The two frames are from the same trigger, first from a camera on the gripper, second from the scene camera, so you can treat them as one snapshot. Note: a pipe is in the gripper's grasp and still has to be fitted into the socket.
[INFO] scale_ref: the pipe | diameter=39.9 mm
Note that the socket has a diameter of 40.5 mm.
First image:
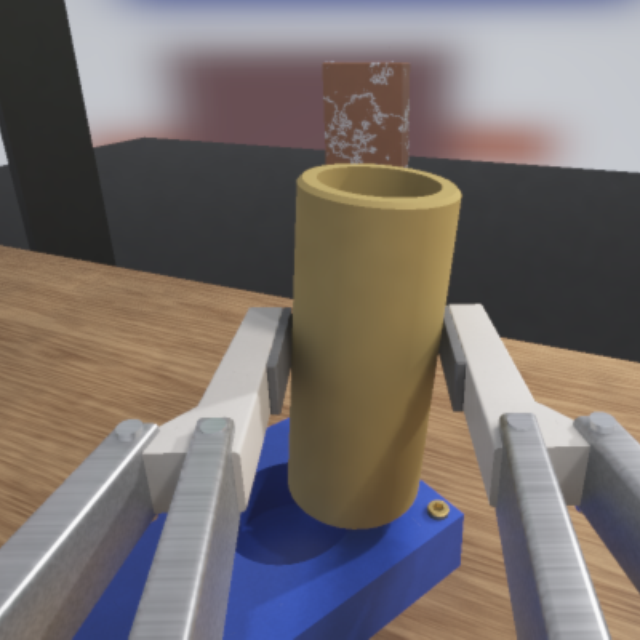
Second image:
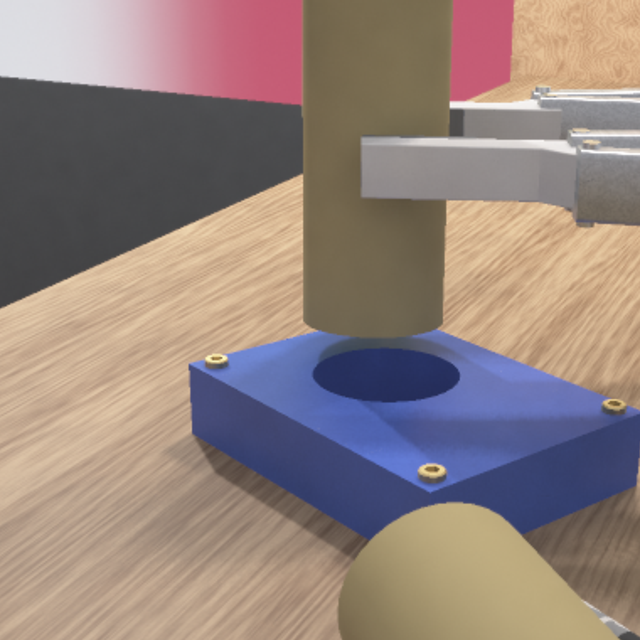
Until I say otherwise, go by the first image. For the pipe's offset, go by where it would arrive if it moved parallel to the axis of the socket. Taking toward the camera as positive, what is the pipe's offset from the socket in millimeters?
-1.3 mm

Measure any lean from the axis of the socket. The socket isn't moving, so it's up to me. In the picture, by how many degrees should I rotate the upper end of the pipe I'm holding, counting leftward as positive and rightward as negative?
5°

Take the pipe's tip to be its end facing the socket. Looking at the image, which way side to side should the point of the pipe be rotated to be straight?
Right

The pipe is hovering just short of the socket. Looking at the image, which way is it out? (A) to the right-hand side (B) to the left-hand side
A

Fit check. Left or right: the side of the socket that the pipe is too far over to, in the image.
Right

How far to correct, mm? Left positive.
20.1 mm
